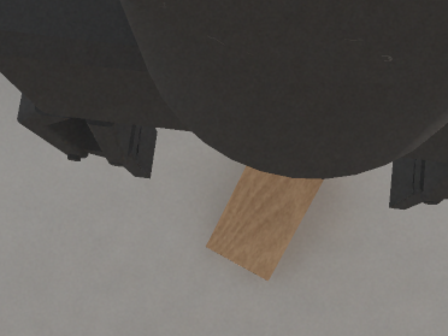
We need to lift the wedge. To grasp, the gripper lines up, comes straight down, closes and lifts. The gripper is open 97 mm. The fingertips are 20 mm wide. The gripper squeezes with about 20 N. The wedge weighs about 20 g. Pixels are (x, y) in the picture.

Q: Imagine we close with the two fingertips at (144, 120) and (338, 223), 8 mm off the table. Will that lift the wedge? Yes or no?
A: Yes
